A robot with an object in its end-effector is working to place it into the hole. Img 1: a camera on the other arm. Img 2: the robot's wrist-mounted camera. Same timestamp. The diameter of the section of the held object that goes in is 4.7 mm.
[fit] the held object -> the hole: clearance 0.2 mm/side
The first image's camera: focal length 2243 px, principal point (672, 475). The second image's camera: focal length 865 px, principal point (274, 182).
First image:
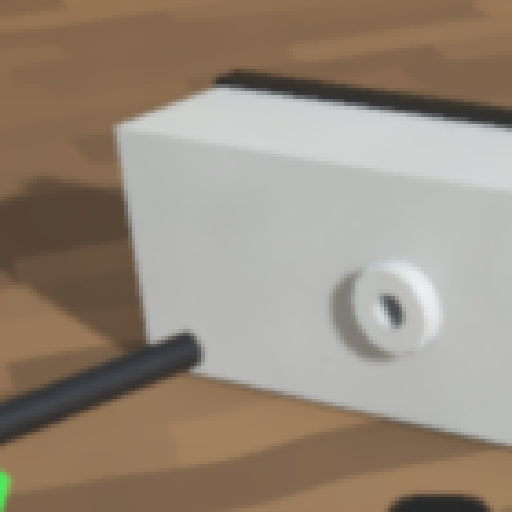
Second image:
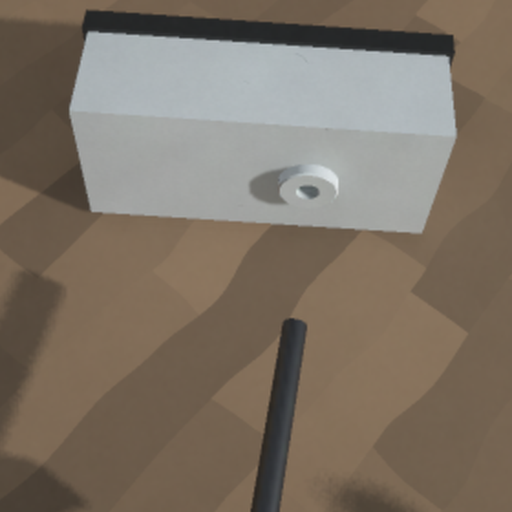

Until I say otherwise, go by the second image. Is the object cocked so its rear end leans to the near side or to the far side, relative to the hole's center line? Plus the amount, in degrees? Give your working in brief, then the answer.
If it were straight, the object would be seen about 64° from end-on
It's seen about 62° from end-on
Its rear end leans 64 - 62 = 2° to the near side, so its tip points to the far side
Answer: 2° to the near side

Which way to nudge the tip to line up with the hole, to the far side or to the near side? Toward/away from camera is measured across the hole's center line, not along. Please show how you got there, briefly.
The second image: tip at (295, 324), hole at (308, 192)
The first image: tip at (190, 349), hole at (389, 311)
Let g be the gap along the axis, d the offset away from the second image's camera, and s the offset to the right in the second image
s ≈ -1.8 mm
In the second image it looks 24.9 mm out along the axis: 0.82 g + 0.57 d = 24.9
In the first image it looks -7.6 mm across the axis (down is positive): 0.89 d + 0.46 s = -7.6
Solving: g = 35.7 mm, d = -7.6 mm
Answer: far side
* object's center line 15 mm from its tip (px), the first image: (93, 387)
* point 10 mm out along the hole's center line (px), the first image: (342, 336)
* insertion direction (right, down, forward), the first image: [0.52, -0.39, 0.76]
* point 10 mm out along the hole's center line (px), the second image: (307, 230)
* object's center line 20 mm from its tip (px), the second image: (278, 426)
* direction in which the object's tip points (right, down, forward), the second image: [0.16, -0.79, 0.60]
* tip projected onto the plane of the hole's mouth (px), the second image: (300, 171)
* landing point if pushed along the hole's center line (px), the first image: (370, 257)

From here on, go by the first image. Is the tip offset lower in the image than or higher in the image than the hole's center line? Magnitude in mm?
7.6 mm higher
